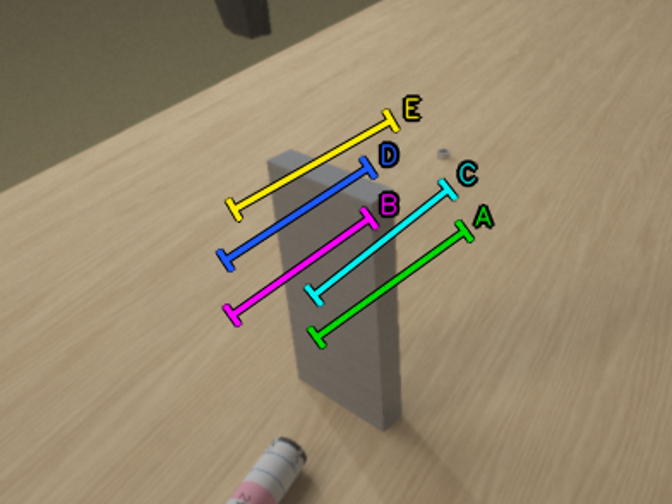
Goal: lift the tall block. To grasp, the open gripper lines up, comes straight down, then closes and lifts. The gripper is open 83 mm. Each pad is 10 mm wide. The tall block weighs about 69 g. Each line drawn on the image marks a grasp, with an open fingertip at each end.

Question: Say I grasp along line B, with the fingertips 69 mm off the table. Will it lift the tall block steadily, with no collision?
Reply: Yes.
